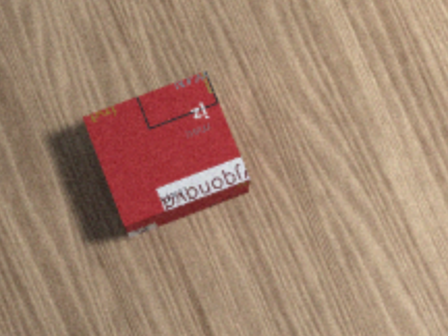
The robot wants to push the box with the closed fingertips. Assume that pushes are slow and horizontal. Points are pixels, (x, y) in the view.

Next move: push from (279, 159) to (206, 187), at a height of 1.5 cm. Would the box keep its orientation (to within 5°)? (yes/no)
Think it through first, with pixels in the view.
In the view, it goes mostly left.
The center of mass is at (167, 155).
The push's line passes below the center of mass.
Pushing left, below the center of mass, turns it clockwise.
Answer: no
